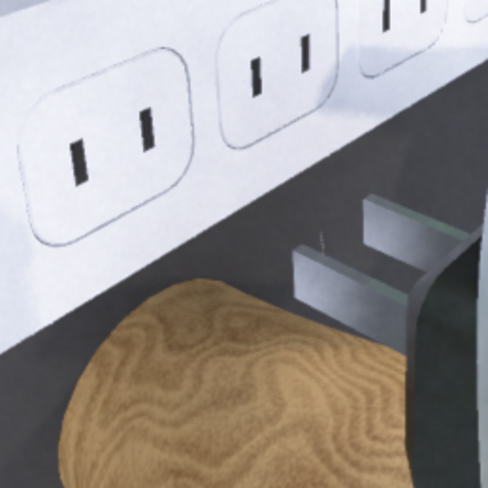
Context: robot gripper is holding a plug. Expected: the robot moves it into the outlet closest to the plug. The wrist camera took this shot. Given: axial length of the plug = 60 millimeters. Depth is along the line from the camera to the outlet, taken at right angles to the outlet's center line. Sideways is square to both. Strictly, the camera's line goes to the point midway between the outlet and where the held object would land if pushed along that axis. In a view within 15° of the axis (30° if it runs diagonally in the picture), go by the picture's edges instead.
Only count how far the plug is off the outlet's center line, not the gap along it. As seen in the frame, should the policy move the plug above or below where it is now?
Below
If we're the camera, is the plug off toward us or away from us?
toward us
